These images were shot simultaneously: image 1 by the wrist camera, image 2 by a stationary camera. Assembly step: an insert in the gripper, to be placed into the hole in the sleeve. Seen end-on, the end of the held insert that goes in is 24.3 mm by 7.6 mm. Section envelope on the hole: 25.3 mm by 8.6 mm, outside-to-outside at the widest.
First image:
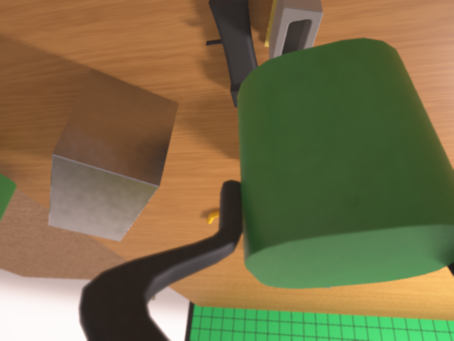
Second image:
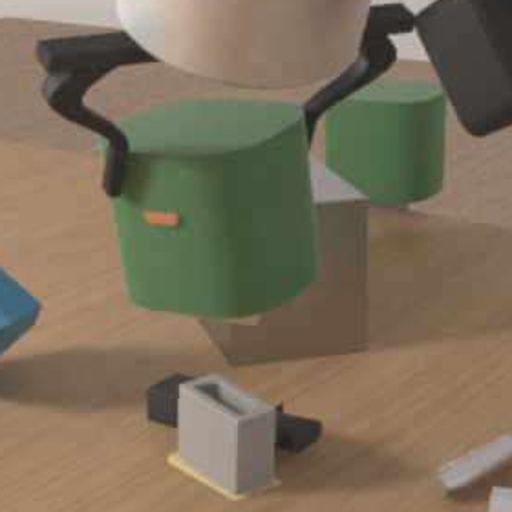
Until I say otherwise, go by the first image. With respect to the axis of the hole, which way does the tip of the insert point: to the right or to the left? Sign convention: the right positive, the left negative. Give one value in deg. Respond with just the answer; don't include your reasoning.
-5

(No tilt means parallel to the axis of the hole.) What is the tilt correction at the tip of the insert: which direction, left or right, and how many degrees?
Right, 5°

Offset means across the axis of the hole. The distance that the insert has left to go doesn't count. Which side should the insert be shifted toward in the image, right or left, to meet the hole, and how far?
Left, 5.4 mm

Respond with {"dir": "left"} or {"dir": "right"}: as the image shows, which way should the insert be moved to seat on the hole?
{"dir": "left"}

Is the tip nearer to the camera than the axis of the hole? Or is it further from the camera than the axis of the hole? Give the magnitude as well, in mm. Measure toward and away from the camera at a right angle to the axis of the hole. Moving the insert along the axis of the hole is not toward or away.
3.4 mm nearer

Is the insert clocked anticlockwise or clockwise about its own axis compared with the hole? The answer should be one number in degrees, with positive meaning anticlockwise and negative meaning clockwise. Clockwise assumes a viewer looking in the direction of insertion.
20

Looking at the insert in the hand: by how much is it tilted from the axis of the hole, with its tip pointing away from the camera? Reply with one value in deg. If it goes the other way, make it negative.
-8

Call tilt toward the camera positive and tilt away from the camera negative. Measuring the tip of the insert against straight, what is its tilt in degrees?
+8°
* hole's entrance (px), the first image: (293, 47)
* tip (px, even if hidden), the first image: (311, 86)
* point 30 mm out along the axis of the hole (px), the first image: (296, 94)
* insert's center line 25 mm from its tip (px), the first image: (324, 144)
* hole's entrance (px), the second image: (226, 396)
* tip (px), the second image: (228, 317)
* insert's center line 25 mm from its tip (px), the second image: (218, 243)
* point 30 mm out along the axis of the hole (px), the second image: (229, 311)
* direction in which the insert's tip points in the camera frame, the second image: [0.15, 0.93, 0.35]
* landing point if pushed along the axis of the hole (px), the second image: (226, 405)
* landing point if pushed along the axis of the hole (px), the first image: (306, 37)
